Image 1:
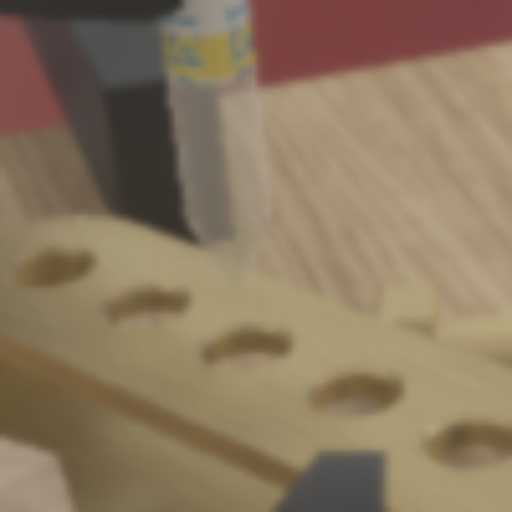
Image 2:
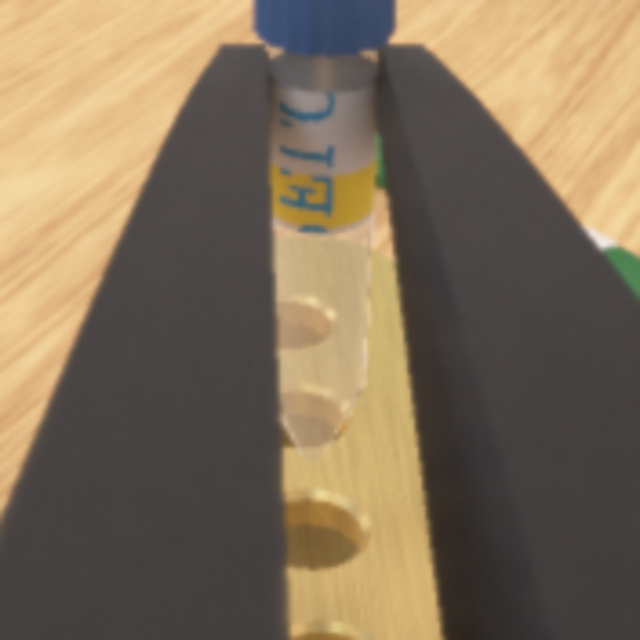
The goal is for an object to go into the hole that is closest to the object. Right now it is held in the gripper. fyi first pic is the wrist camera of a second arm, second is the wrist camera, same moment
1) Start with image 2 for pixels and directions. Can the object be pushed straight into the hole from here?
Yes. It's lined up and straight, so guide it straight in.
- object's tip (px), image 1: (237, 279)
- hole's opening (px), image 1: (245, 346)
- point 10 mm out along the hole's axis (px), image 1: (237, 276)
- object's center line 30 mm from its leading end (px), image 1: (209, 55)
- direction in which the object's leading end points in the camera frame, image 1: [0.08, 0.84, 0.54]
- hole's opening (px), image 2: (310, 528)
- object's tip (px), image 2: (311, 452)
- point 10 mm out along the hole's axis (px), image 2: (311, 449)
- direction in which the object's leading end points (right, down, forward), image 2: [0.00, 0.91, 0.41]
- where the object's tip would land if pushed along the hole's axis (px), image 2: (309, 528)
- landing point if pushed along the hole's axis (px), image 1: (245, 346)
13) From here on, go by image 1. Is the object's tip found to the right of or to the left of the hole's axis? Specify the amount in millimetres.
0.0 mm
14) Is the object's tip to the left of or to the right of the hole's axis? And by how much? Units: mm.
0.0 mm
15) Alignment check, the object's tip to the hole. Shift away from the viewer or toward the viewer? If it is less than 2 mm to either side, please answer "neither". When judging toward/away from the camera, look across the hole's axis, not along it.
neither
